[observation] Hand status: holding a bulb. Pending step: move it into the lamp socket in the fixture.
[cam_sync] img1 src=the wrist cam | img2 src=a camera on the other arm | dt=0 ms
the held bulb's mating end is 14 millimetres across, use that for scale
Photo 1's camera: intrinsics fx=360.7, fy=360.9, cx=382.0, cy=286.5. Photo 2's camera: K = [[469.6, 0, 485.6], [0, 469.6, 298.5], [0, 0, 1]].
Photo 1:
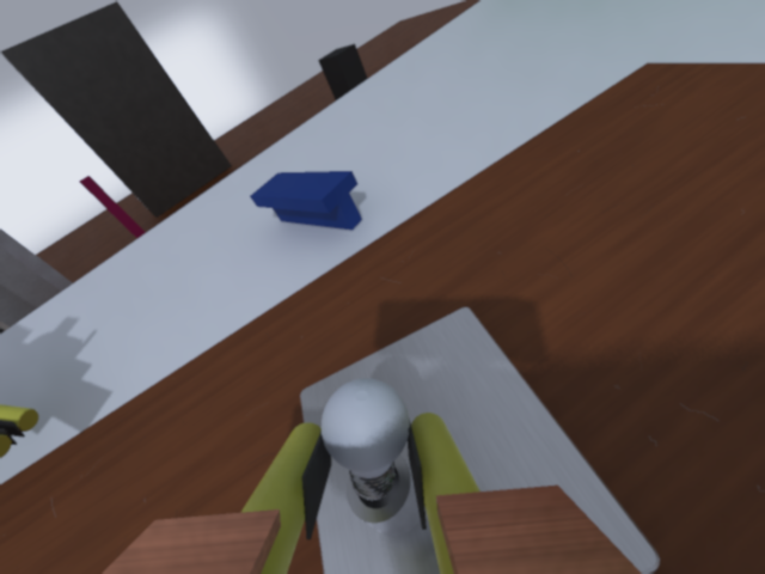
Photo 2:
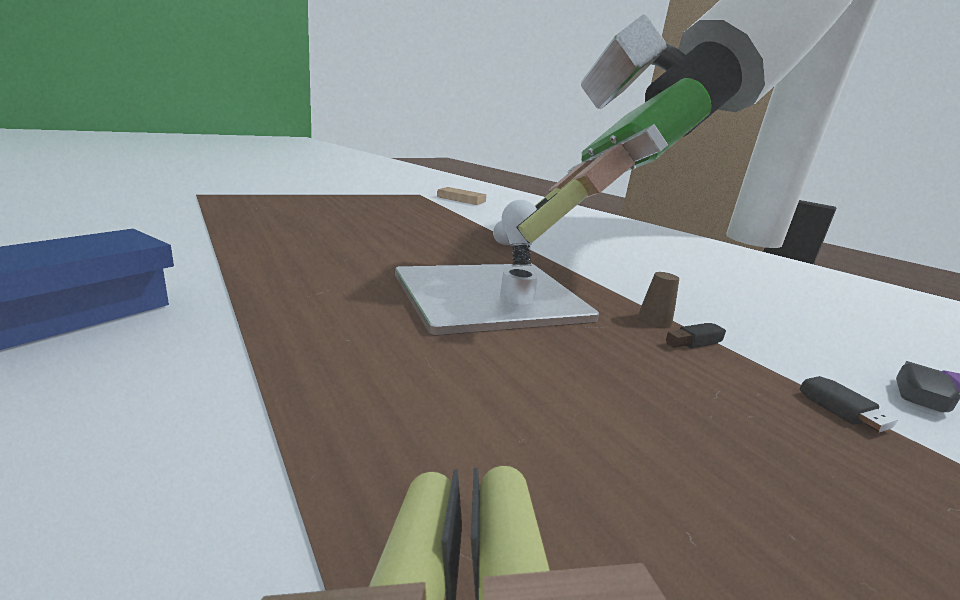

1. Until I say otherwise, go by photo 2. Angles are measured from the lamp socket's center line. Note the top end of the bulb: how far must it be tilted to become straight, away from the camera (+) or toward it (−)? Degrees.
-16°
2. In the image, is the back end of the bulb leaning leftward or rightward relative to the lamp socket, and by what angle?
Leftward, 11°
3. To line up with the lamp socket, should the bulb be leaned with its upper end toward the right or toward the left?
Its upper end should be leaned toward the right.
